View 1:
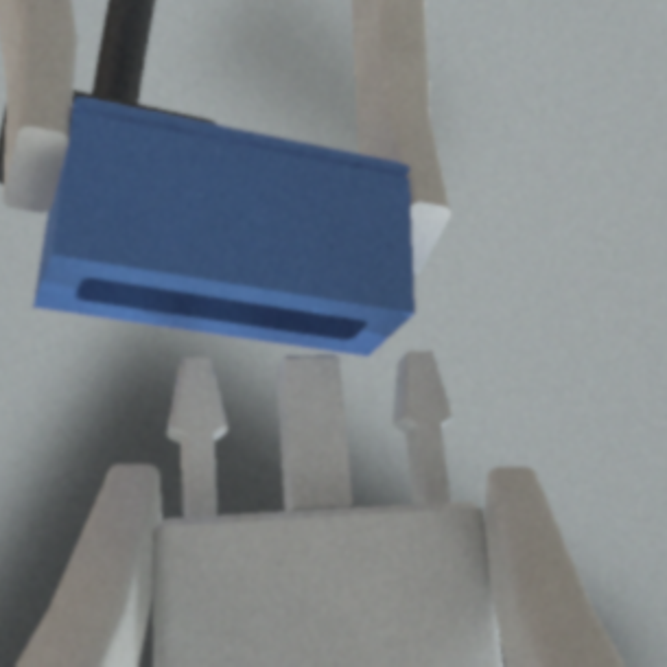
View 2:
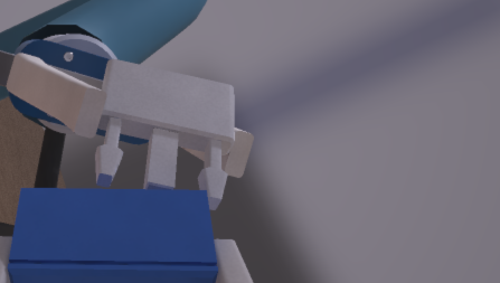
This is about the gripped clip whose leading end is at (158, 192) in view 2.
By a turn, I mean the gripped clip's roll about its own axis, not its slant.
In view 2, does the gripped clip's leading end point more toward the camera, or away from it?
Toward

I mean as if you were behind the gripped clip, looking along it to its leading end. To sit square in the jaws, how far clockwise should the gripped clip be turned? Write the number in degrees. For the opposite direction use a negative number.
-10.7

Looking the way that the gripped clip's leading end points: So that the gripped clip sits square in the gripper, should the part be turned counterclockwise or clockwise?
Counterclockwise

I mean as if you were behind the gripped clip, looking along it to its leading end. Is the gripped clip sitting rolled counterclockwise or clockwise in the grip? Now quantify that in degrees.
Clockwise, 10.7°

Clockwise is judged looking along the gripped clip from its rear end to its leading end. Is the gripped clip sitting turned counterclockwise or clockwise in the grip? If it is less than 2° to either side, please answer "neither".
Clockwise
